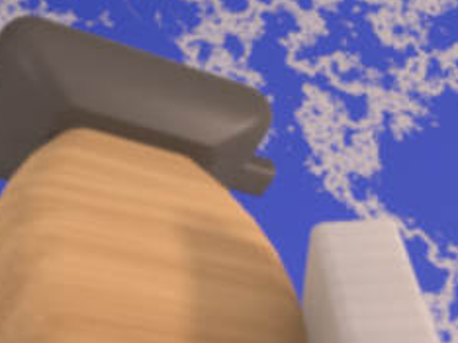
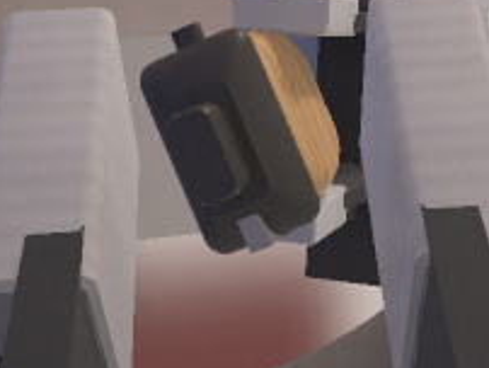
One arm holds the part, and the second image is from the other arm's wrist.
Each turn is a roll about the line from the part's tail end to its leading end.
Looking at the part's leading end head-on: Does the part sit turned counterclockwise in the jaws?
Yes
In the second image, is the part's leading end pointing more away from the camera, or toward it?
Toward
